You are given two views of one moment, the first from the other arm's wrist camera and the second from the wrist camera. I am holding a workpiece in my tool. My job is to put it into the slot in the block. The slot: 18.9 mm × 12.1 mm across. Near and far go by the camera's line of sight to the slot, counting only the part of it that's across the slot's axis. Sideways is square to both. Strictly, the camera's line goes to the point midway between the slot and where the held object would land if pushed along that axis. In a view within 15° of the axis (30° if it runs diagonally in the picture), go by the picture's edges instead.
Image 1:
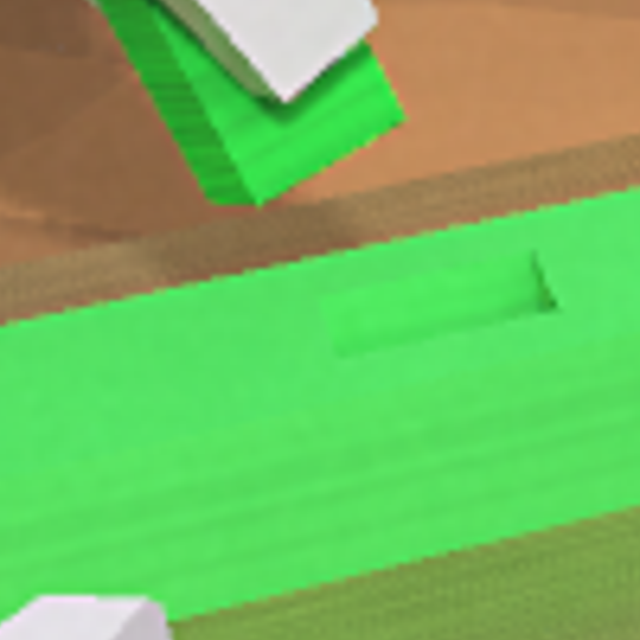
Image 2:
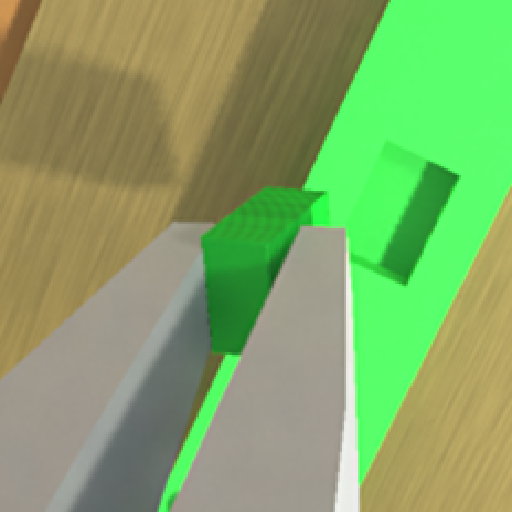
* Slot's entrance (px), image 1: (437, 303)
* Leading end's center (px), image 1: (310, 162)
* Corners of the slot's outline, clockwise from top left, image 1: (316, 297), (531, 250), (559, 309), (337, 359)
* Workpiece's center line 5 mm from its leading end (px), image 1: (282, 110)
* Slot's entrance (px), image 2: (396, 214)
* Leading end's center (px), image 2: (301, 242)
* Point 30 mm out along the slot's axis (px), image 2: (384, 269)
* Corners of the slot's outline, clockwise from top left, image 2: (386, 139), (461, 175), (406, 287), (332, 253)
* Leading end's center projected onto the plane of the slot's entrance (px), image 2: (310, 225)
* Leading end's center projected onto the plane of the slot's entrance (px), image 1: (337, 268)
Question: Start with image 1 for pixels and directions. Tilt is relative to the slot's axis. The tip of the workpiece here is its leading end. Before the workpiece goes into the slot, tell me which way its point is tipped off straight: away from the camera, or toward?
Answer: Toward
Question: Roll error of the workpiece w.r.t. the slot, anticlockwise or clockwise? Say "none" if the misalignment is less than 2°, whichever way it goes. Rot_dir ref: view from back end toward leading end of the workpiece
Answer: Anticlockwise
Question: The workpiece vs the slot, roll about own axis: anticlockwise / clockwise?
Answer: Anticlockwise
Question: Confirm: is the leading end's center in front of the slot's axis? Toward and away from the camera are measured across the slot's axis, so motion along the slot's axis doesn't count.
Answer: No
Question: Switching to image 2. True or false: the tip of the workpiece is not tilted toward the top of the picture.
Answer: False
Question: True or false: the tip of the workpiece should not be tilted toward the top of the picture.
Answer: True
